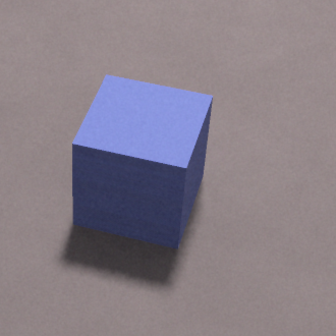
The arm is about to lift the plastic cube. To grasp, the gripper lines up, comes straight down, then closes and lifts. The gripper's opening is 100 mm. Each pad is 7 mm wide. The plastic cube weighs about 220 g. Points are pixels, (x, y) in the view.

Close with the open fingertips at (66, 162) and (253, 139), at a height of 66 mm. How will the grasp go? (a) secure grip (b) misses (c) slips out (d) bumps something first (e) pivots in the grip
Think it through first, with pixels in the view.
Way in: clear.
Between the pads: nothing. They close 4 mm short of it.
Answer: b
